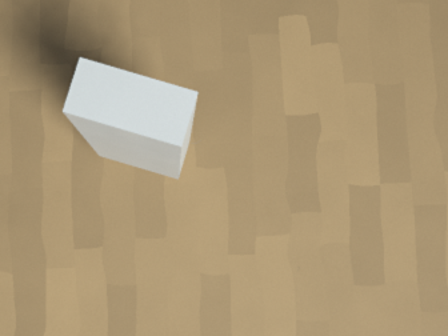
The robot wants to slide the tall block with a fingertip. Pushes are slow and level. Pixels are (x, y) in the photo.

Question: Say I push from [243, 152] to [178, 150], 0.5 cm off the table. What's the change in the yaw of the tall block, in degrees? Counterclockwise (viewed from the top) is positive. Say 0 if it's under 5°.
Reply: 0
